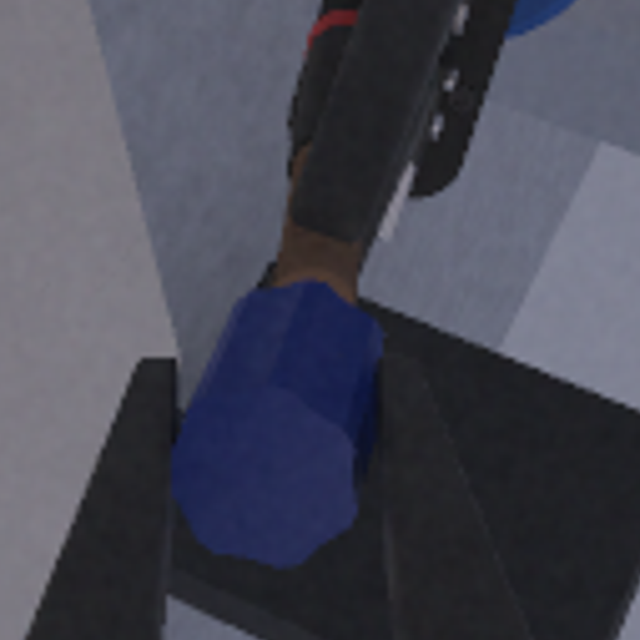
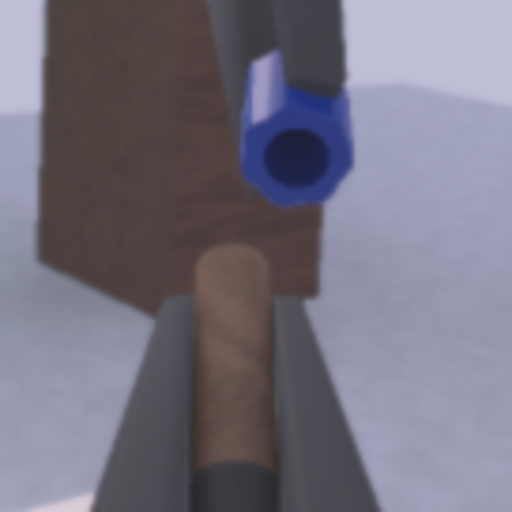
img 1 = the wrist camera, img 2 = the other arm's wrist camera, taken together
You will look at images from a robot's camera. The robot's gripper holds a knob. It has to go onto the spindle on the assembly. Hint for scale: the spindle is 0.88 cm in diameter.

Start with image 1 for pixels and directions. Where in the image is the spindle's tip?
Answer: x=312, y=307

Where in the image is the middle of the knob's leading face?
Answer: x=302, y=360

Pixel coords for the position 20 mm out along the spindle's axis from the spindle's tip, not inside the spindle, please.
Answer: x=300, y=407

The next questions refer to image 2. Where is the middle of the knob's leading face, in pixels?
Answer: x=296, y=158

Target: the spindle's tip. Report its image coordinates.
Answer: x=232, y=274

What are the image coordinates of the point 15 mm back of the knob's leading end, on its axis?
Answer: x=295, y=110

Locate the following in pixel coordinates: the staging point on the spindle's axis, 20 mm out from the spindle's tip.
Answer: x=231, y=179

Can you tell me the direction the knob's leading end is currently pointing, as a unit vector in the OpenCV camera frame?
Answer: [-0.03, 0.38, -0.93]

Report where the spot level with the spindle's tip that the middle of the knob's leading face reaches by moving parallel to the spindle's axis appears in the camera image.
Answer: x=307, y=285

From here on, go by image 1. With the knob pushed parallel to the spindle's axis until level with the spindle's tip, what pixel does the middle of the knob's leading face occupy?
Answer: x=319, y=227

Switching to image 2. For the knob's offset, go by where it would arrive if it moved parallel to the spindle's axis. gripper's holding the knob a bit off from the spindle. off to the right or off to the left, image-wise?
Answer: to the right

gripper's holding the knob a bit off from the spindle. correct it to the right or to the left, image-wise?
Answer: to the left

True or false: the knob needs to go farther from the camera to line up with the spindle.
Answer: False

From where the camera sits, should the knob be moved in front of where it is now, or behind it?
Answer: in front

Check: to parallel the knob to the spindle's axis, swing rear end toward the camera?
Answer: yes

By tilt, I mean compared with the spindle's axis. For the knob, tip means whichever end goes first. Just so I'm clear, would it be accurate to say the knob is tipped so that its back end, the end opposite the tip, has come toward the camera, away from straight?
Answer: No
